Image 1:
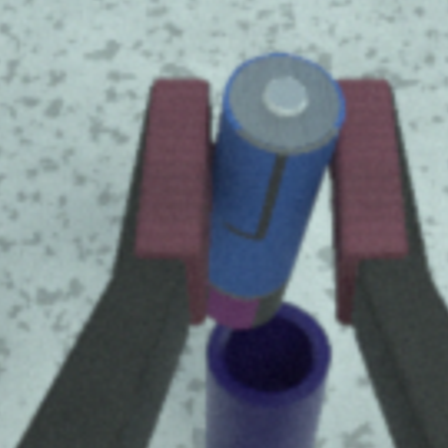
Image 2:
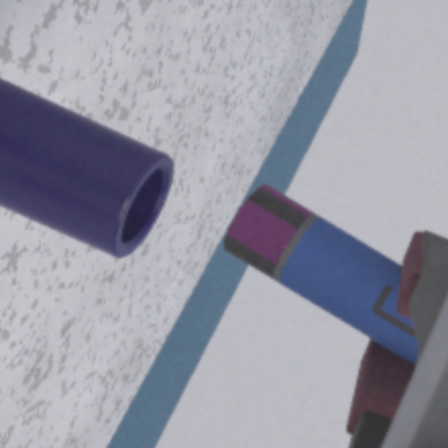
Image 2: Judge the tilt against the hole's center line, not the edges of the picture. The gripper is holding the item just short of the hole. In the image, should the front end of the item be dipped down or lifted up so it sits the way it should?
down

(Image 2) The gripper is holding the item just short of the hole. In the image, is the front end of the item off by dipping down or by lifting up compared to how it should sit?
up

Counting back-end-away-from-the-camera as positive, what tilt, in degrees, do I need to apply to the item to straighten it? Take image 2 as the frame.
4.0 degrees

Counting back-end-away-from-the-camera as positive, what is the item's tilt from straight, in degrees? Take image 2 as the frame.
-4.0 degrees

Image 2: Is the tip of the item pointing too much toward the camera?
No

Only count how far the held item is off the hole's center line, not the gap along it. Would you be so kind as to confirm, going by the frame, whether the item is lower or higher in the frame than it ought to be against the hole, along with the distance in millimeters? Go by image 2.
Higher, 6 mm
